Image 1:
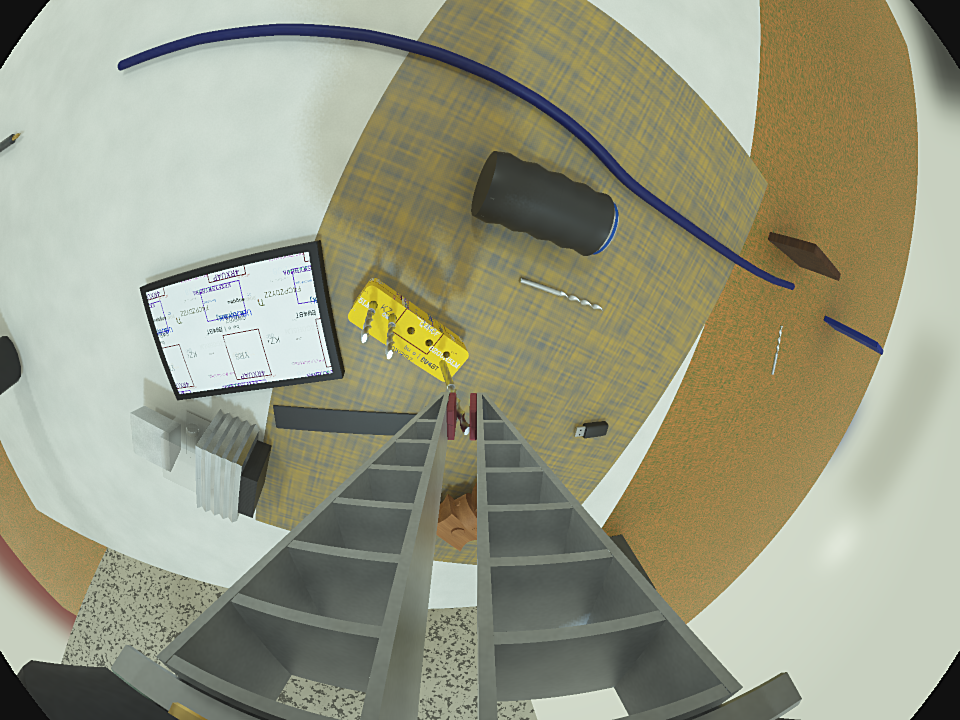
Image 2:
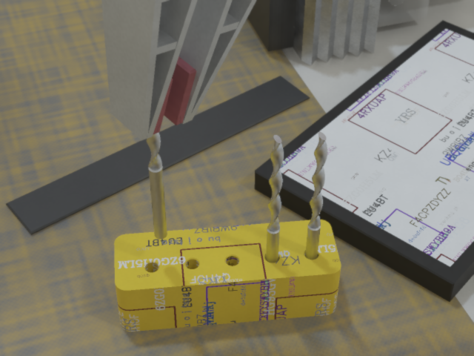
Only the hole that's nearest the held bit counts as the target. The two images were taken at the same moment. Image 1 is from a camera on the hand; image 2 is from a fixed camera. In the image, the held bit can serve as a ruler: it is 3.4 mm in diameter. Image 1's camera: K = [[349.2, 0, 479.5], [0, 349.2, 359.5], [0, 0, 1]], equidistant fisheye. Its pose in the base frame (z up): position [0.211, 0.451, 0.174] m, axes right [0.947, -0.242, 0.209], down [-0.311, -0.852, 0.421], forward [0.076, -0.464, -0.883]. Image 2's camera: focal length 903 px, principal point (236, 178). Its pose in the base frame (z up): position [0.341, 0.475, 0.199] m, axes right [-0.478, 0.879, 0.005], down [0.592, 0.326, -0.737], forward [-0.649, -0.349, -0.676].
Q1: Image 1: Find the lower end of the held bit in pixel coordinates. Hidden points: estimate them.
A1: (442, 362)

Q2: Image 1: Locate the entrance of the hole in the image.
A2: (446, 355)

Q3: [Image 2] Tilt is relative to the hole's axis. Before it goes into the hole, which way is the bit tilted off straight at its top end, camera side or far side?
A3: Camera side

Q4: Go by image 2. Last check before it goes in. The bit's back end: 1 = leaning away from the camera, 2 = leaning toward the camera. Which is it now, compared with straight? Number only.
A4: 2

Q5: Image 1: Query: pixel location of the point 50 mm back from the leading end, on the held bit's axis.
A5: (463, 421)

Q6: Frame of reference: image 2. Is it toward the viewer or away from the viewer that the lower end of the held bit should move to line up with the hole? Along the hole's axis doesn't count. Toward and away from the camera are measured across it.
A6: toward

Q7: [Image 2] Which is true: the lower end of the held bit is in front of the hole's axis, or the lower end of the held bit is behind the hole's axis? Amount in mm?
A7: behind, 1 mm

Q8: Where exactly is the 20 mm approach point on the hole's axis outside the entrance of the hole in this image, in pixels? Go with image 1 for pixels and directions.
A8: (452, 373)

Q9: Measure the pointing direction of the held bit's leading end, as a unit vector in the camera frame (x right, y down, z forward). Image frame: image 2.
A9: [-0.01, 0.71, 0.71]

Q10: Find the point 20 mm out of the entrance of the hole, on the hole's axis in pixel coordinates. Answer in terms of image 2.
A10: (147, 213)

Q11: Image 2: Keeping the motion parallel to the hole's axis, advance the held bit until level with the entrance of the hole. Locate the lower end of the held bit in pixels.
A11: (162, 262)

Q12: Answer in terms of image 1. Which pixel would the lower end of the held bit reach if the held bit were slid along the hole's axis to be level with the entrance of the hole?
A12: (440, 353)

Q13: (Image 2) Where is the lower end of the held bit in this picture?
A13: (160, 235)

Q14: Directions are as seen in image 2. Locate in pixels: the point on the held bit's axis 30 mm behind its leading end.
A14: (154, 151)

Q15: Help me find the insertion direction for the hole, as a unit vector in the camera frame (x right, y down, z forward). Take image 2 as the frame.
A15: [-0.01, 0.74, 0.68]

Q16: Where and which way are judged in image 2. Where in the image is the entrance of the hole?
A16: (151, 266)

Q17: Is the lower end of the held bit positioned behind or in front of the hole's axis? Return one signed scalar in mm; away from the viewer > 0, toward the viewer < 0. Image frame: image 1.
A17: -2

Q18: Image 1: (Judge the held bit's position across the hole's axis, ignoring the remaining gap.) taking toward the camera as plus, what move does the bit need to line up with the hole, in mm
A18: -2 mm

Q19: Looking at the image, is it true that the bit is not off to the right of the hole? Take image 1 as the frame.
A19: Yes

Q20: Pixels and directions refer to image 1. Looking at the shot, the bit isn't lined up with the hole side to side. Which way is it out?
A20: Left
